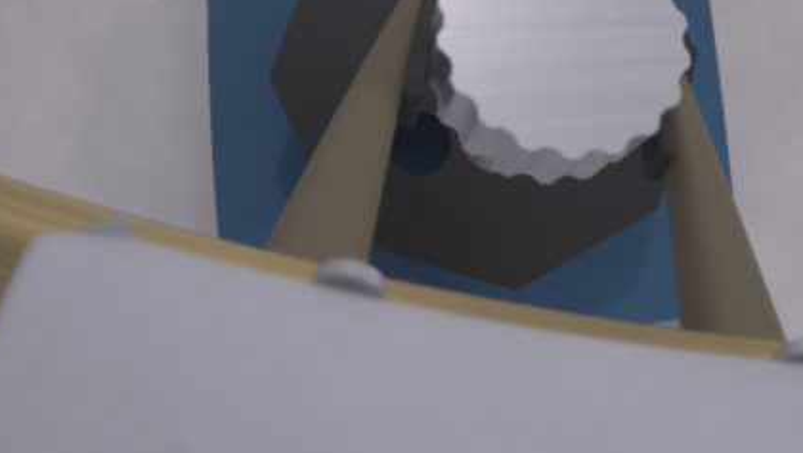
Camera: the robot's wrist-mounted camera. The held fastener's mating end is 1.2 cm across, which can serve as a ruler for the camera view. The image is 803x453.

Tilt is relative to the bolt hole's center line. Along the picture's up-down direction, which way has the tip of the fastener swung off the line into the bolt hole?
Downward
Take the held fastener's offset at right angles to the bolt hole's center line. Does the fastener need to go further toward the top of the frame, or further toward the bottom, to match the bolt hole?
Further toward the top
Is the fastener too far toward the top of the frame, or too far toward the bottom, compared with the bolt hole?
Too far toward the bottom
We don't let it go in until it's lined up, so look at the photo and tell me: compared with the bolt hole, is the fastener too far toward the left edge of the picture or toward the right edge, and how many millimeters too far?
Toward the right edge, 6.9 mm
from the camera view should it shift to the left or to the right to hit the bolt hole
to the left
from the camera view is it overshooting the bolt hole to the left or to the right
to the right
